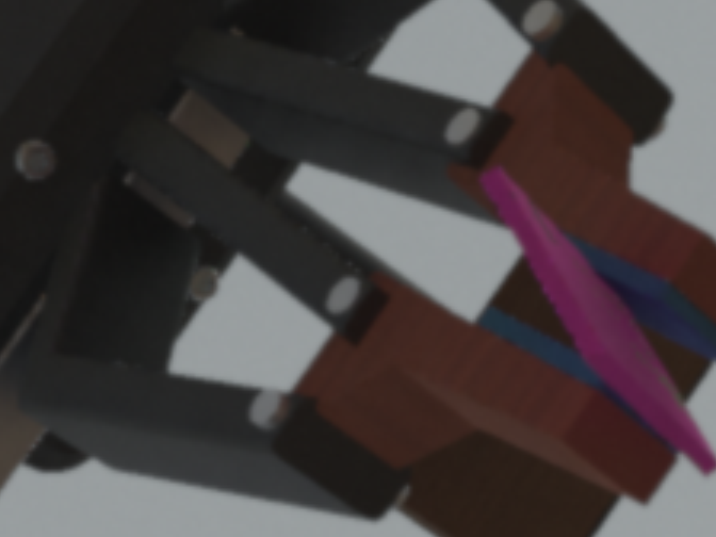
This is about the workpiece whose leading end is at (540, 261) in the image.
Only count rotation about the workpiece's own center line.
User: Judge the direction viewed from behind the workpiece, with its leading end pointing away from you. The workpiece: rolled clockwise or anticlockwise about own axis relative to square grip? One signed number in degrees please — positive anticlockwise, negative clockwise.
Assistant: +23.7
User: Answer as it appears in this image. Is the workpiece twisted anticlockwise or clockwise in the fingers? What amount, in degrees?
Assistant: Clockwise, 23.7 deg
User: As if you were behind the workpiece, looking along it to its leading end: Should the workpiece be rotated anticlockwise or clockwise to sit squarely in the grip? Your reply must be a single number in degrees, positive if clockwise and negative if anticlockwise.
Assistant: +23.7
